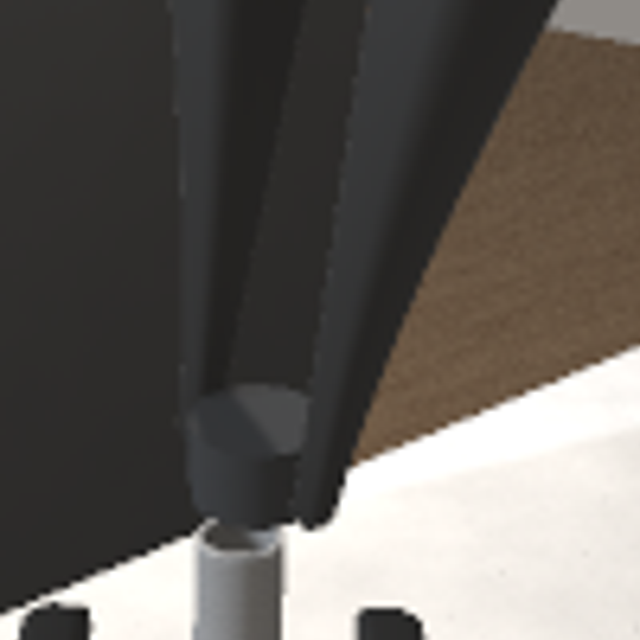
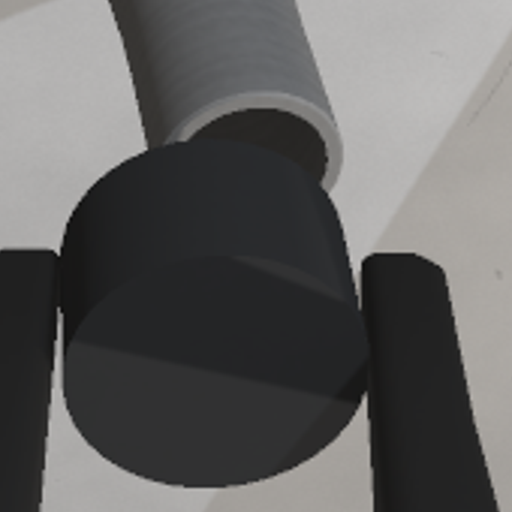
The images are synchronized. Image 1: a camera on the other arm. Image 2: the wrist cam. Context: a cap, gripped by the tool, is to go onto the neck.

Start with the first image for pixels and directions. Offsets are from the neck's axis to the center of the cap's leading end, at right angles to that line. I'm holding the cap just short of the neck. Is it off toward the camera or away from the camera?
It's off toward the camera.

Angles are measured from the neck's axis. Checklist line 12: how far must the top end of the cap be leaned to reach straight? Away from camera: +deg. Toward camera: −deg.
8°

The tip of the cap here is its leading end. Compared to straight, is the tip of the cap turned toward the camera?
No

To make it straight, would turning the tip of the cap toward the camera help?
Yes

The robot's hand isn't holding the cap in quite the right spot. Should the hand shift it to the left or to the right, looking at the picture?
It should shift it to the left.

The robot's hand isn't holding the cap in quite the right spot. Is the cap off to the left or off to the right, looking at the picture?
It's off to the right.
